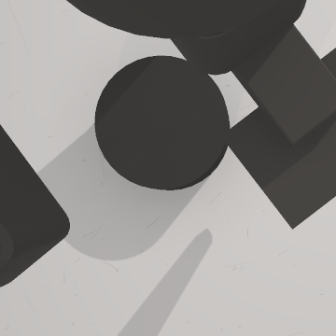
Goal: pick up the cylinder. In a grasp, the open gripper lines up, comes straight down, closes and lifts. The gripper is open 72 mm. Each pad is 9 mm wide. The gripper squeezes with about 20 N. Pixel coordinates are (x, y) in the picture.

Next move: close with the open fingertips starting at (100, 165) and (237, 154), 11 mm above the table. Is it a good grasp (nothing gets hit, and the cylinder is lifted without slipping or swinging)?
Yes.
